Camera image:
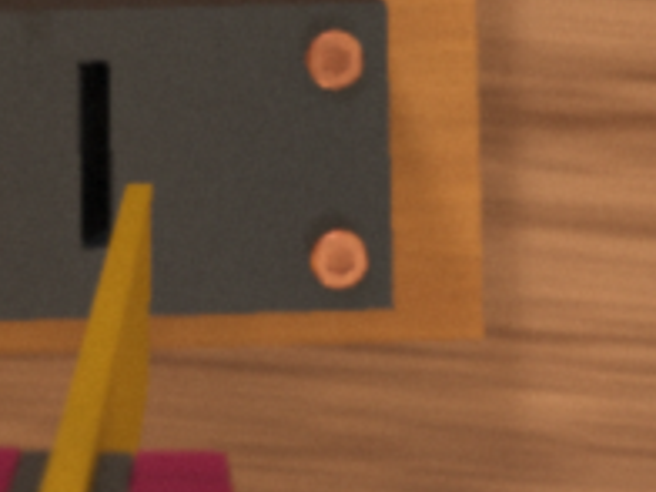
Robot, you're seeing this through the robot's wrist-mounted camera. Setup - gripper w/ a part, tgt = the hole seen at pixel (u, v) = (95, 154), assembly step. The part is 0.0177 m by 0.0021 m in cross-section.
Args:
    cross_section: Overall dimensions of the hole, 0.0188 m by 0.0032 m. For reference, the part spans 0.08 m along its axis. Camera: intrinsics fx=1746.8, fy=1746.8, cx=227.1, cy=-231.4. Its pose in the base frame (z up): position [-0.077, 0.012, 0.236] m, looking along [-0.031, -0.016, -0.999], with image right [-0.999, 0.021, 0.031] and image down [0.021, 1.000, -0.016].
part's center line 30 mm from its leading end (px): (111, 413)
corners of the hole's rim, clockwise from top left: (77, 61), (109, 60), (113, 248), (81, 249)
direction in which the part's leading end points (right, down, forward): [0.01, 0.00, 1.00]
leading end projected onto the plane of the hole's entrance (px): (142, 218)

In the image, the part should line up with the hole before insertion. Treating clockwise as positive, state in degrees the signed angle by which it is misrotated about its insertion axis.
+2°

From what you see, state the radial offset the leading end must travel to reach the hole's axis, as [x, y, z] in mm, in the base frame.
[4.6, -6.5, 0.0]

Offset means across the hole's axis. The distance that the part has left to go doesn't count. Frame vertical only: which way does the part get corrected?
Toward the top

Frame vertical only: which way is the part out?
Toward the bottom

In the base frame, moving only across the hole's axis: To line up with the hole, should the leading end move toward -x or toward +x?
+x

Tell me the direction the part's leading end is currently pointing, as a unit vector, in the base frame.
[-0.04, -0.02, -1.00]

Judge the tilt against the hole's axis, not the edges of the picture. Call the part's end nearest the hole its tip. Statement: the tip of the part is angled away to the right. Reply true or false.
true

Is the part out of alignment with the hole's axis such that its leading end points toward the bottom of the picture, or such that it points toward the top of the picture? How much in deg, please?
up, 1°
